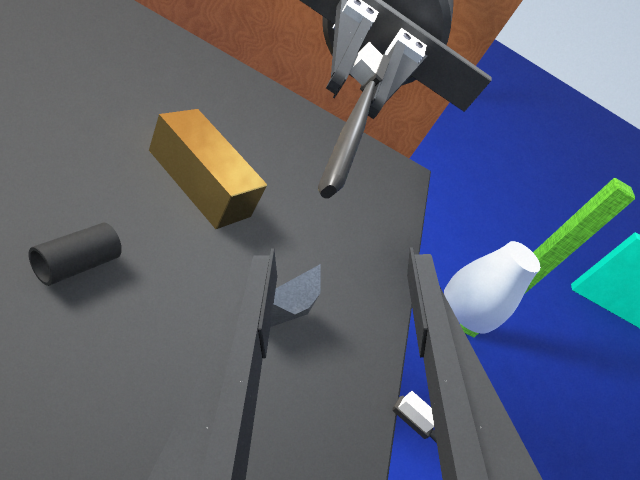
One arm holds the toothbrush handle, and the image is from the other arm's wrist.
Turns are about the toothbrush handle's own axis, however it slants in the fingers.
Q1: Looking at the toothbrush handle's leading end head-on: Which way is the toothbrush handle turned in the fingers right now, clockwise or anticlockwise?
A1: Clockwise

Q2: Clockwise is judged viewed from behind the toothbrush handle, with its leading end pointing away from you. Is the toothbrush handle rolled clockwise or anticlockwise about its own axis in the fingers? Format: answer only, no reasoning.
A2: Anticlockwise
